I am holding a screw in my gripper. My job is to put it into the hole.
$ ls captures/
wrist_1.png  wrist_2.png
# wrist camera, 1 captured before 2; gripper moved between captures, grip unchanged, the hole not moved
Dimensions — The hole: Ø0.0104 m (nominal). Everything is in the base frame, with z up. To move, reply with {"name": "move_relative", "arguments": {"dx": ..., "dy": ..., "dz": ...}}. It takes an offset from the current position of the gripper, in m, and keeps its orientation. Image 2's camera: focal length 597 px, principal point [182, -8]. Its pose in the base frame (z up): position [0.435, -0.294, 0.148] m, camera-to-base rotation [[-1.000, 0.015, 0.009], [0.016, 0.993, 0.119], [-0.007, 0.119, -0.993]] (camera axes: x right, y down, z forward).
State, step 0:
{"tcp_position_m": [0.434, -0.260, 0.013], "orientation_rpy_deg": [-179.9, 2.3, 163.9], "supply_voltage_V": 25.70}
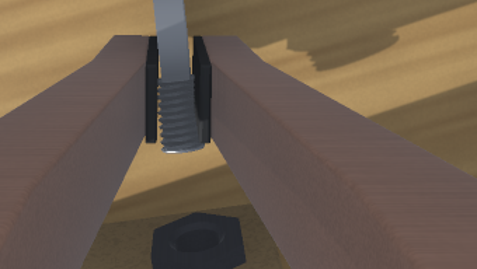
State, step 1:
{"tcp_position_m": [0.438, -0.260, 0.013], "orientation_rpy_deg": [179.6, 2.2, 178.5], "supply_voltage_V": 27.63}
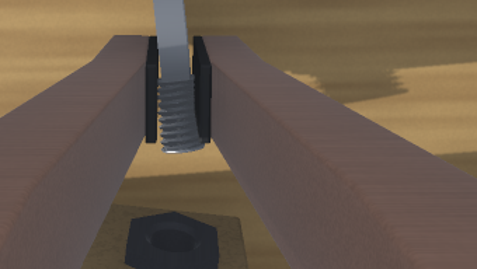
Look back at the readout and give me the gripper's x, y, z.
[0.438, -0.260, 0.013]

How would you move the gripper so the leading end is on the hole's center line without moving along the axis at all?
{"name": "move_relative", "arguments": {"dx": 0.000, "dy": 0.000, "dz": 0.000}}

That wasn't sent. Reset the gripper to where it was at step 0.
{"name": "move_relative", "arguments": {"dx": -0.004, "dy": 0.000, "dz": 0.000}}

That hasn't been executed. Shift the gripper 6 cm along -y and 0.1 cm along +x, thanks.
{"name": "move_relative", "arguments": {"dx": 0.001, "dy": -0.060, "dz": 0.000}}
